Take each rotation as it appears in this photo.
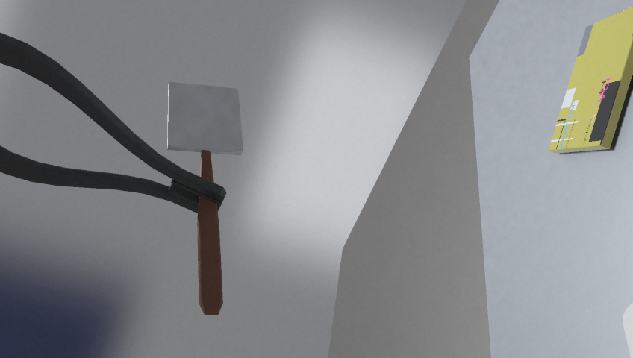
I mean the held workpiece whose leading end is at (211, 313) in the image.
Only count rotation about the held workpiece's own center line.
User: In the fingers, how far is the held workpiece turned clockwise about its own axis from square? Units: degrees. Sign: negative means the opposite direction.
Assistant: -8
